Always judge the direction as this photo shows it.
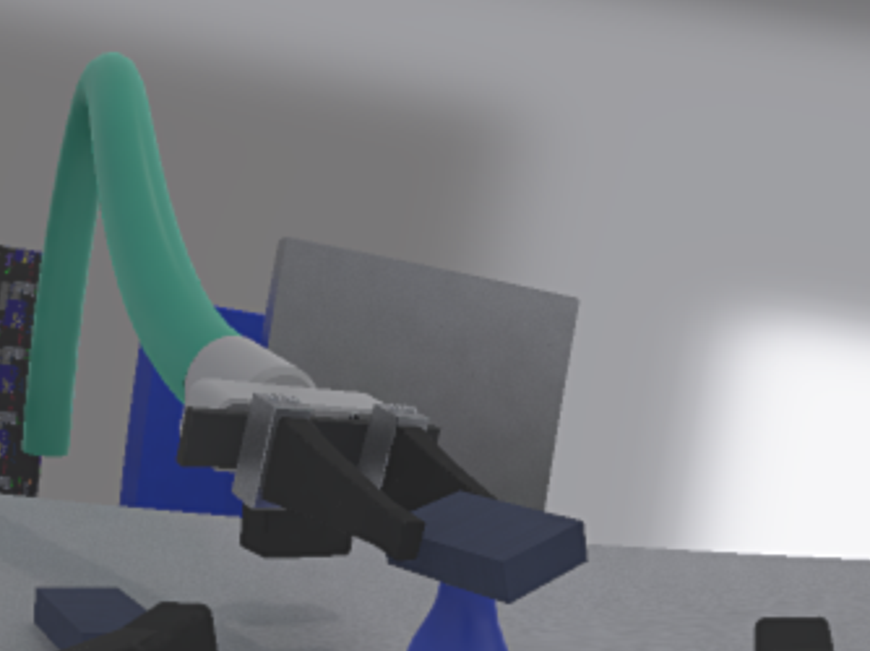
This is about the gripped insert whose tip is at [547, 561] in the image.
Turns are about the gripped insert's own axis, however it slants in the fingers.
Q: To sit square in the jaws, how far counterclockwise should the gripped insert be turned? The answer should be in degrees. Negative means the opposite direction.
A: -19
